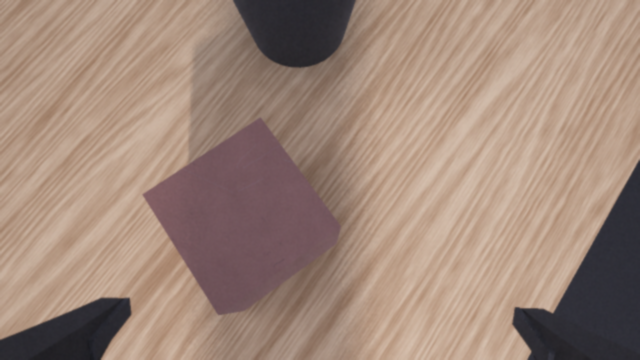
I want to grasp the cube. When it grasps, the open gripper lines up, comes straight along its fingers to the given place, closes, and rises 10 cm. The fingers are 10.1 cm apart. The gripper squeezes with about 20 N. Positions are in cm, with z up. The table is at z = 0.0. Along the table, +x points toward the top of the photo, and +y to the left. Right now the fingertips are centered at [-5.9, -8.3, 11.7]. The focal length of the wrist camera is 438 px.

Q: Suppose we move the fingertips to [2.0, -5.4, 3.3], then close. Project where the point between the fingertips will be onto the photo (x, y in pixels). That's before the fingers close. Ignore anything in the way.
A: [262, 138]

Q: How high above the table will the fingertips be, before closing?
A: 3.3 cm

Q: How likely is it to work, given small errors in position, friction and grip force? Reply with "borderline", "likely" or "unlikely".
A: unlikely
